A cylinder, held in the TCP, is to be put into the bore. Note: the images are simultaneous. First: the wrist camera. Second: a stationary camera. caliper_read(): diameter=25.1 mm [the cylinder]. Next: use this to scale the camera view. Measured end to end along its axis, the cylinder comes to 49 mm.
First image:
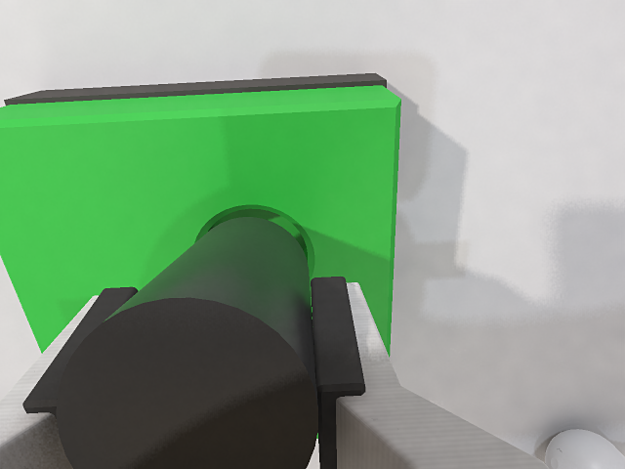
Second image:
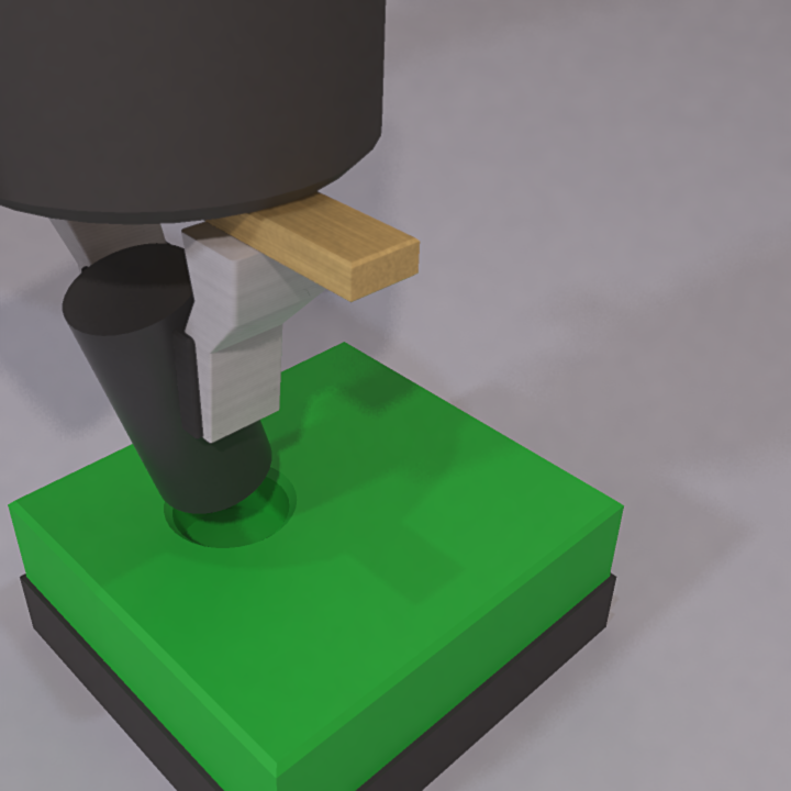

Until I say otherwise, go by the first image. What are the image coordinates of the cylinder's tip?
[249, 275]
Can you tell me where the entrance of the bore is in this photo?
[254, 261]
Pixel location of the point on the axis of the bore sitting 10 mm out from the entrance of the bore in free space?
[250, 284]
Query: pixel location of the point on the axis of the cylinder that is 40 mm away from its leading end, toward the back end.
[209, 372]
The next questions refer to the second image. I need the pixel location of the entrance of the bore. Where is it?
[230, 502]
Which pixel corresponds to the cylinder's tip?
[214, 466]
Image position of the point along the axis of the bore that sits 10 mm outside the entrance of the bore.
[227, 466]
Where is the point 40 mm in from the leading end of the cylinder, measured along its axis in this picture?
[149, 325]
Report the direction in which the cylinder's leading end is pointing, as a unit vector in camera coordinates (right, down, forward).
[0.17, 0.69, 0.70]
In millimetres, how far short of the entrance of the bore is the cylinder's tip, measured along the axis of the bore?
12 mm
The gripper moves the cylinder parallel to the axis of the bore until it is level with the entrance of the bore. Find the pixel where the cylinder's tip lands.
[218, 507]
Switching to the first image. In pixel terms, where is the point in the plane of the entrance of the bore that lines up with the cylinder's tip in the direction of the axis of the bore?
[254, 249]
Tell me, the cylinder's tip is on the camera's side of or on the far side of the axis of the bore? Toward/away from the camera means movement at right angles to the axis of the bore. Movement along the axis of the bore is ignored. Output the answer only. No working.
camera's side
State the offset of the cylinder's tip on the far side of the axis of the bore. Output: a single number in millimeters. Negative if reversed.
-3
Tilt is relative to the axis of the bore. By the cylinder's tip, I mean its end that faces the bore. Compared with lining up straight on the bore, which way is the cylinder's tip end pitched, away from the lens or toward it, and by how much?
Away from the lens, 15°
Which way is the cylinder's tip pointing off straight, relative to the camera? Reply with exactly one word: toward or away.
away
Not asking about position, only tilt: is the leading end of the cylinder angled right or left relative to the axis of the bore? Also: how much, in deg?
right, 4 deg
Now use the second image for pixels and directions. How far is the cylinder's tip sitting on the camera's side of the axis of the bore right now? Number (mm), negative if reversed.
1
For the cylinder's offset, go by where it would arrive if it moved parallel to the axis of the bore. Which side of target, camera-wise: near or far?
Near.
